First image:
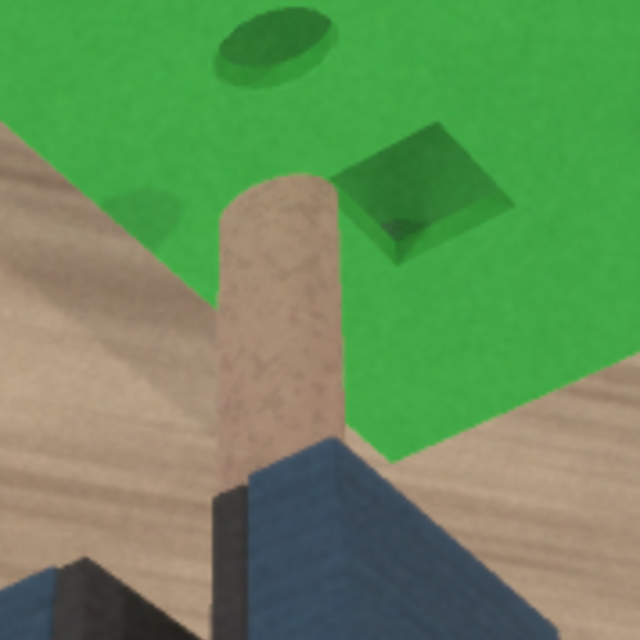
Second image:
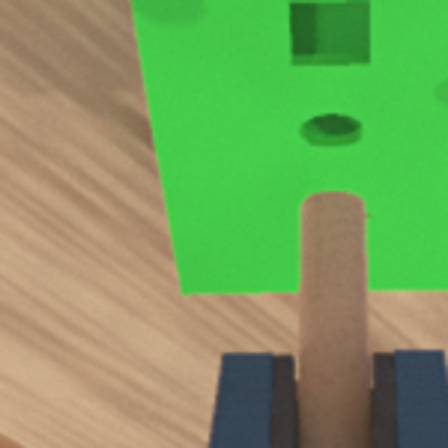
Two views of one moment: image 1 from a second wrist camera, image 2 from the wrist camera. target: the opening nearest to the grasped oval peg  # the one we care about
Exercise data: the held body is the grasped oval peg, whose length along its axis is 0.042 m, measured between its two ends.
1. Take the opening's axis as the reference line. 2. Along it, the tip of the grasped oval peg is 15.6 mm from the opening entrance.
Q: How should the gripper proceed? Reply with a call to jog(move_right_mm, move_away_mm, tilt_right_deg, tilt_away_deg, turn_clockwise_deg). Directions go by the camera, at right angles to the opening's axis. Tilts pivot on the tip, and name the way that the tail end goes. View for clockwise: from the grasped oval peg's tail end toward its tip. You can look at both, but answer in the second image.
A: jog(0.0, 0.1, 0, 0, 0)
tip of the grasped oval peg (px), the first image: (278, 212)
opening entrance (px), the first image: (275, 51)
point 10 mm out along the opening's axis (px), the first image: (276, 151)
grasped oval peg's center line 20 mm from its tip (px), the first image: (280, 447)
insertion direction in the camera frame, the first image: [-0.01, -0.80, 0.60]
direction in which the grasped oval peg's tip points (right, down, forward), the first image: [-0.01, -0.80, 0.60]
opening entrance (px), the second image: (332, 131)
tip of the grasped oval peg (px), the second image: (332, 205)
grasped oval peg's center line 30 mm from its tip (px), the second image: (334, 382)
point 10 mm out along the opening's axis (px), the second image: (332, 178)
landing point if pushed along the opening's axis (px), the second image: (332, 130)
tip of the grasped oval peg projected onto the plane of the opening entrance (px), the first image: (276, 52)

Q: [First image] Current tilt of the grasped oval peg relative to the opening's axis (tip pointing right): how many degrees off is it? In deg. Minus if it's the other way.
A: 0
